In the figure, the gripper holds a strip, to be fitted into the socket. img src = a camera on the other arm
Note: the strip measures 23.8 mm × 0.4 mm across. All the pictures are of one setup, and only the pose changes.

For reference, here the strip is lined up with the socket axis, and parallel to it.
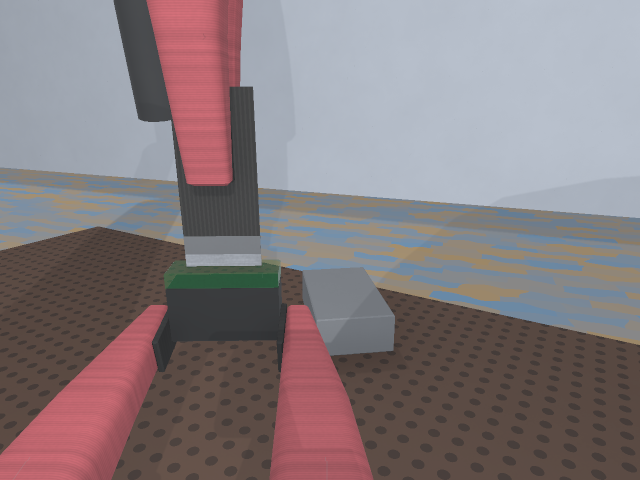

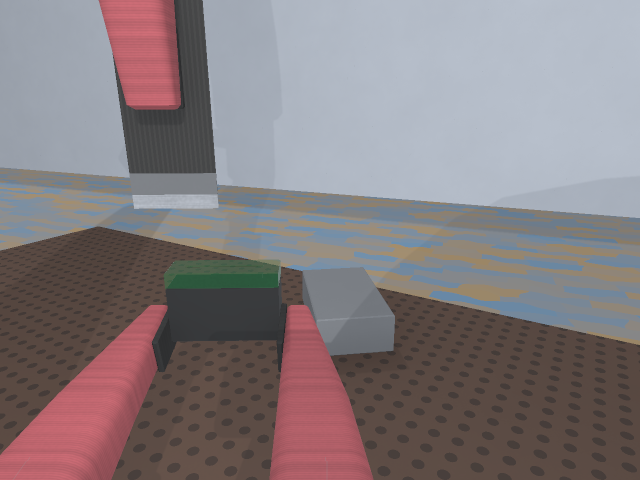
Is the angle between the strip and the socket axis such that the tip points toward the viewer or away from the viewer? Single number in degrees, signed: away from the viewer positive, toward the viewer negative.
0.0
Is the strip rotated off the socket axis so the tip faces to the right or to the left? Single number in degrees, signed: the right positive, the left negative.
0.0
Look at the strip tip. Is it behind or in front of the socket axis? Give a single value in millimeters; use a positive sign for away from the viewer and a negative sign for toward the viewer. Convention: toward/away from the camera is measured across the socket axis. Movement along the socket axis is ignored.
-6.3
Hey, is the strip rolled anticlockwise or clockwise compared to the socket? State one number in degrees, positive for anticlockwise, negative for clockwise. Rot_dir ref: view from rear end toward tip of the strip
0.0
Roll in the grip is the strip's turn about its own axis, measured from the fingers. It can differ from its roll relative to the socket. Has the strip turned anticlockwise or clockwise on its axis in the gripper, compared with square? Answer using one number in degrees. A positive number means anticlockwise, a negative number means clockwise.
0.0

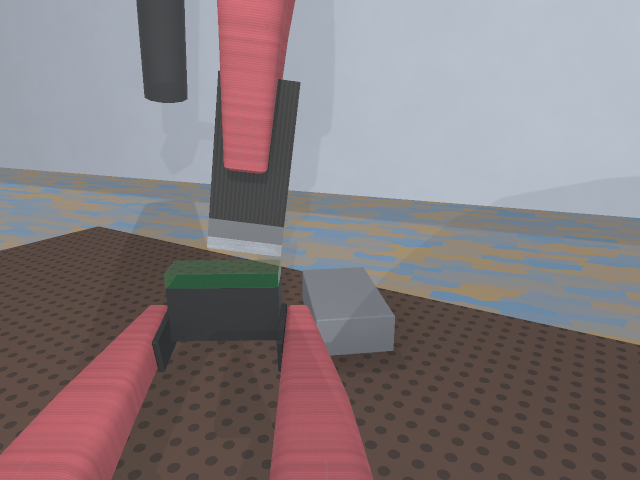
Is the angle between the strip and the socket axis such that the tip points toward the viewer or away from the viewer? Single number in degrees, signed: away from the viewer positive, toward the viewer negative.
-0.2
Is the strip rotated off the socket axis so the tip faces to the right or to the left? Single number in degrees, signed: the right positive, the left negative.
-8.0
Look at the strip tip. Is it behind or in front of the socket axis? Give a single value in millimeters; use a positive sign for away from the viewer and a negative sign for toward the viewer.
2.2
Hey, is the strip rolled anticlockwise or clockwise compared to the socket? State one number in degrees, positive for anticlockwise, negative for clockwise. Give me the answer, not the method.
0.0
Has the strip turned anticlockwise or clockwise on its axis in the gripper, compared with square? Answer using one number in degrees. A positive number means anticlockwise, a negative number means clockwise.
-0.1

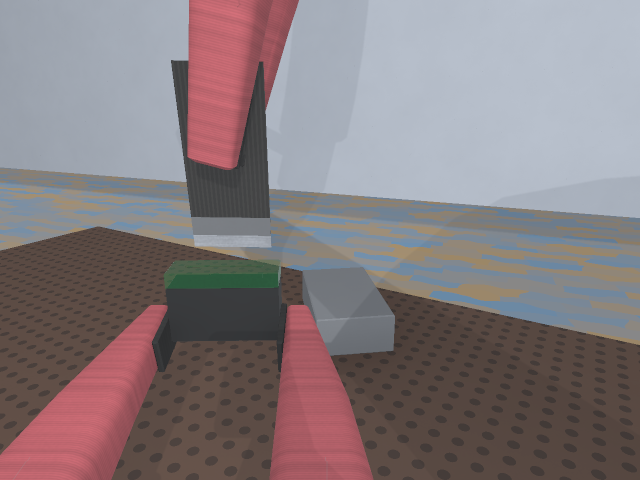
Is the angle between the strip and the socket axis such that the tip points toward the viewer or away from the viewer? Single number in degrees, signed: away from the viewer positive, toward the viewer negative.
8.1
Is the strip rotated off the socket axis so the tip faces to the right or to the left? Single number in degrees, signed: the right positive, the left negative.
1.0
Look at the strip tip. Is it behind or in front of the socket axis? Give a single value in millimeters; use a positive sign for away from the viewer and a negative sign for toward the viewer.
-1.6
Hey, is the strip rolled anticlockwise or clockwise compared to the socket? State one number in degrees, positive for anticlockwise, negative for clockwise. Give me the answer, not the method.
-1.2
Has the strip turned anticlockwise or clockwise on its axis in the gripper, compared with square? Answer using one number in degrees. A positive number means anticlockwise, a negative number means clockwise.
6.5

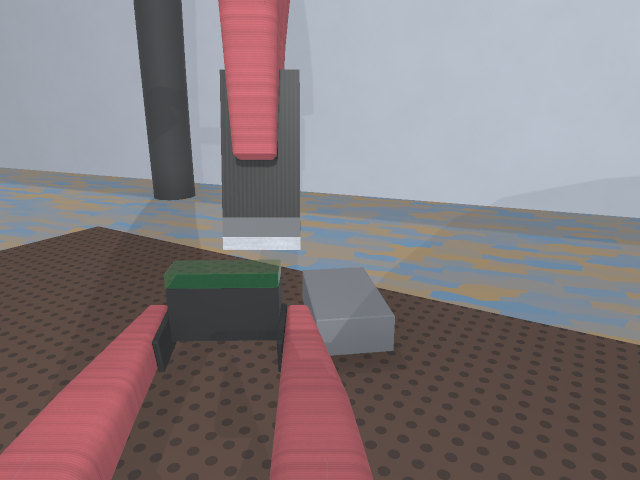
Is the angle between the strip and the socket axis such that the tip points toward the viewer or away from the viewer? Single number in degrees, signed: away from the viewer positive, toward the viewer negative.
-13.6
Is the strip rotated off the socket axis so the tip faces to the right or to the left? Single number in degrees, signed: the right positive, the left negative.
-2.7
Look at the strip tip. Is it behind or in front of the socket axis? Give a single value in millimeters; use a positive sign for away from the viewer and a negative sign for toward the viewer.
-4.8
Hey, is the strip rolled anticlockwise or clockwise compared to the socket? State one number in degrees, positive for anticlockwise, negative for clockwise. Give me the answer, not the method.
0.0
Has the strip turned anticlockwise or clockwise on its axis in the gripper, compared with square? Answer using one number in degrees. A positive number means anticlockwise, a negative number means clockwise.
0.0

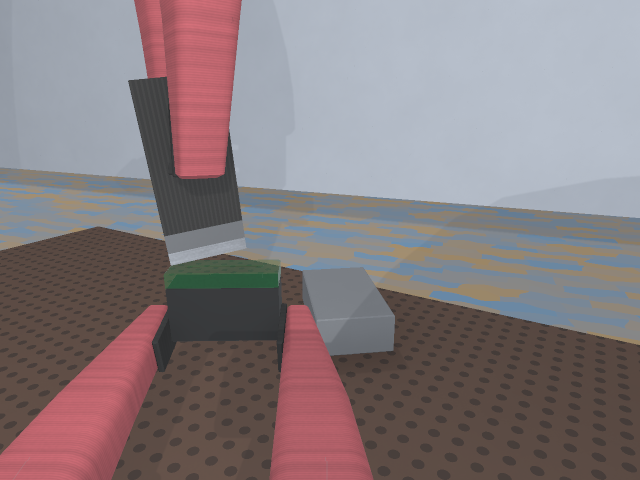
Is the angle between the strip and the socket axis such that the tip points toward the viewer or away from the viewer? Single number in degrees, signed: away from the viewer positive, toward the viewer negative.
6.7
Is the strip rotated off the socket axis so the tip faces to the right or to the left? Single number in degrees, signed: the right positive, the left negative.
4.7
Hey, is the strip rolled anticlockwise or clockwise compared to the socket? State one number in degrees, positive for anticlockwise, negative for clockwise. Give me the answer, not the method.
21.7
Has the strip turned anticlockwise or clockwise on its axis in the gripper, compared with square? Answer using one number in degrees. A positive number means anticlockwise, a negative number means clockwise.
-9.8

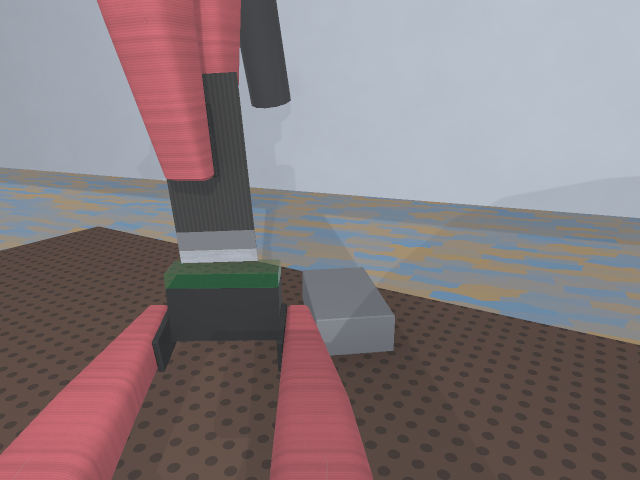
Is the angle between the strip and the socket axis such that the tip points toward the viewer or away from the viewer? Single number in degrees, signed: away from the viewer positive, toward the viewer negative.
1.0
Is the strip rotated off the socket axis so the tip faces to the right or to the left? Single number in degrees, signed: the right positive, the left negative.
3.3
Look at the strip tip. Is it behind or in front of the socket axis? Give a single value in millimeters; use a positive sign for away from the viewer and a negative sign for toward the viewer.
-4.3
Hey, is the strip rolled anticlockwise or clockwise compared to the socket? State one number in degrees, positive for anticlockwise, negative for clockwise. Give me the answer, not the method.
-3.5
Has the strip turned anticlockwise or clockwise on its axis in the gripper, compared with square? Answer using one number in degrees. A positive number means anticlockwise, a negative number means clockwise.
13.3

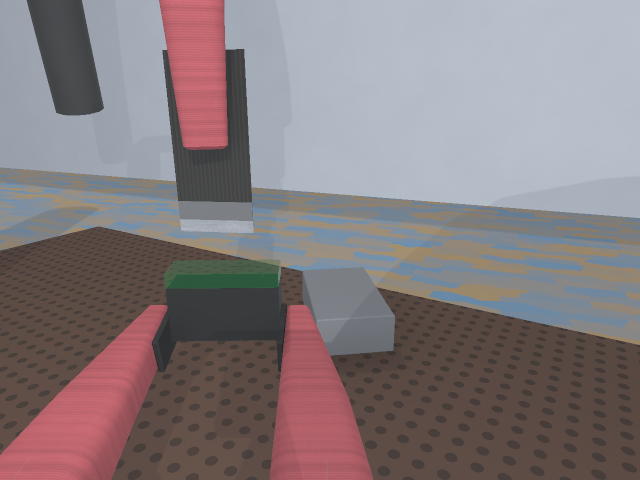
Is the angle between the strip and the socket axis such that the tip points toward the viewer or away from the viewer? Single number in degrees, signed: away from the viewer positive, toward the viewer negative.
-0.2
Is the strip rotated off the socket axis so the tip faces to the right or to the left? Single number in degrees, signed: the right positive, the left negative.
0.0
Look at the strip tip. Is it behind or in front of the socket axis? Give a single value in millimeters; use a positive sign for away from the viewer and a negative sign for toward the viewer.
5.0
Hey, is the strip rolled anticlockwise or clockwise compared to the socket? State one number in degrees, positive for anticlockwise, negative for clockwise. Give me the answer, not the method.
-6.6
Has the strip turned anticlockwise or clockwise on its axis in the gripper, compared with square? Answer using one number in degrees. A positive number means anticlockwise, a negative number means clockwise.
-16.9
